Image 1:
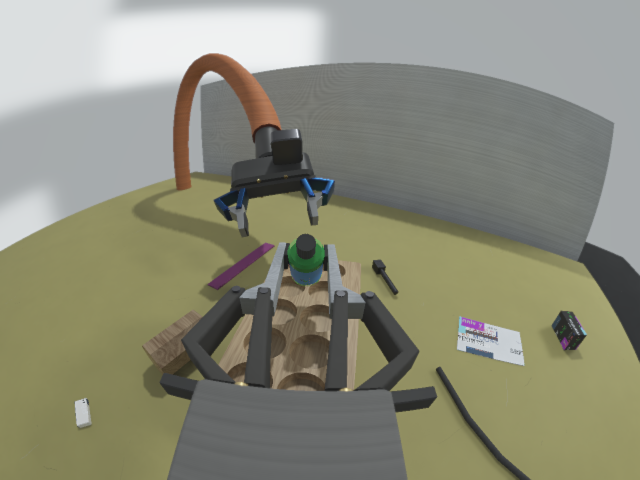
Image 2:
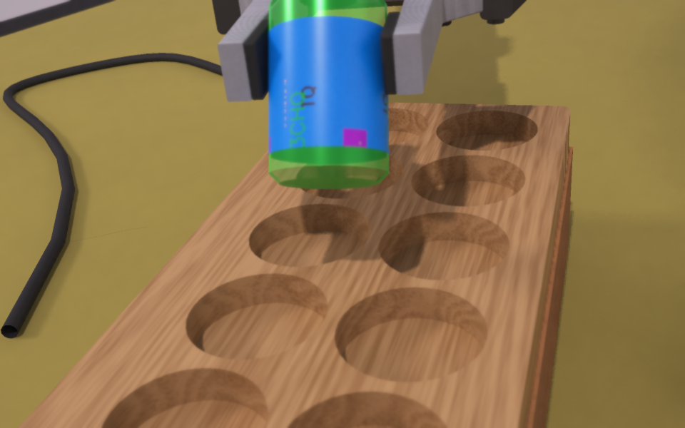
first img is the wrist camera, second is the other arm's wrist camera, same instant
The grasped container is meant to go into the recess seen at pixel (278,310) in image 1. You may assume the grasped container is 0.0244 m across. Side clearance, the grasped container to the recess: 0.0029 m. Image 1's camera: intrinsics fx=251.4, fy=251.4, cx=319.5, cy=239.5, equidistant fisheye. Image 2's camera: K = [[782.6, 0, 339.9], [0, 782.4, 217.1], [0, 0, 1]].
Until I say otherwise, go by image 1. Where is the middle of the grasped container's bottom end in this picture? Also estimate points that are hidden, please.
[306, 272]

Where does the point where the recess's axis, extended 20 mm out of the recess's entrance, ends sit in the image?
[276, 291]

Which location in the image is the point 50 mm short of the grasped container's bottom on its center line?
[305, 242]

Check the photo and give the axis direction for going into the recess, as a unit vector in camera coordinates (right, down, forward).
[-0.04, 0.89, 0.46]

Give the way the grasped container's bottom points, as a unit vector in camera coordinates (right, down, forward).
[-0.04, 0.48, 0.88]

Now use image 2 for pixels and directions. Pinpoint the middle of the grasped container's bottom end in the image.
[329, 183]

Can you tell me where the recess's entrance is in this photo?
[443, 243]

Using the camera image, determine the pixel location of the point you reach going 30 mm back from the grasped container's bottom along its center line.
[328, 38]

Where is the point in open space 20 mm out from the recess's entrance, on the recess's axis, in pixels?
[439, 166]

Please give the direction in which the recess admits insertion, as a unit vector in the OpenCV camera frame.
[0.10, 0.87, 0.49]

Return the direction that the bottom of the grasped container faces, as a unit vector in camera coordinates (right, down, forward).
[0.01, 1.00, -0.07]

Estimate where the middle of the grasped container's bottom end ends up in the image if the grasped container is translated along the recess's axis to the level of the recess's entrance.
[341, 287]

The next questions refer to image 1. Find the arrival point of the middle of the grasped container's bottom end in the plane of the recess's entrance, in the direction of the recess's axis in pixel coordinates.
[306, 297]

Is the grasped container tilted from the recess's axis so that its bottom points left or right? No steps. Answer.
right

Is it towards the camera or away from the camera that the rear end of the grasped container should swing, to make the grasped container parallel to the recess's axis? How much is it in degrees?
away, 33.7°

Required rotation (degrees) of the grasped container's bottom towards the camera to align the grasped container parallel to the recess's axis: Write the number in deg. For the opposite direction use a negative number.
33.7

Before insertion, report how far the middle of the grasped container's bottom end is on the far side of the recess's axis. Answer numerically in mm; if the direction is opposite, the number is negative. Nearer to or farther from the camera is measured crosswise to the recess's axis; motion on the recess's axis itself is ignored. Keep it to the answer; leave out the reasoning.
15.9

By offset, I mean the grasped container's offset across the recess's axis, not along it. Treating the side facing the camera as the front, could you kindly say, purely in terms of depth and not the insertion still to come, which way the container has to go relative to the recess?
Toward the front

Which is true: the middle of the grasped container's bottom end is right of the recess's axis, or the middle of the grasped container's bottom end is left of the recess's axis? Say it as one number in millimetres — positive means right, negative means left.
23.2

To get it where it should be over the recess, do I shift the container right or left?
left
